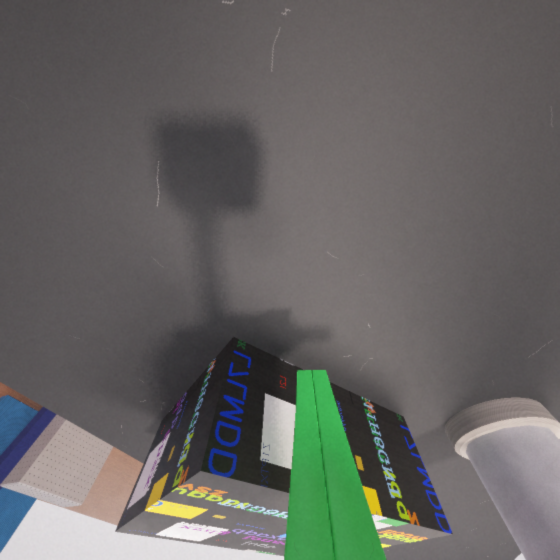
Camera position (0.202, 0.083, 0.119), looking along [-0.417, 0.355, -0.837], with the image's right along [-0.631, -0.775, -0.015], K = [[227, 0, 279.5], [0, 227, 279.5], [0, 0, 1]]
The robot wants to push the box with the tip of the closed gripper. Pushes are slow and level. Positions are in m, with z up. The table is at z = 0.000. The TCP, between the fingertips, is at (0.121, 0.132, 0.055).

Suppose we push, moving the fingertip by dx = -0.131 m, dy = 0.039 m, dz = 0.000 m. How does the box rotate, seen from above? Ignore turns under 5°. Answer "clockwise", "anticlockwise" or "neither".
clockwise
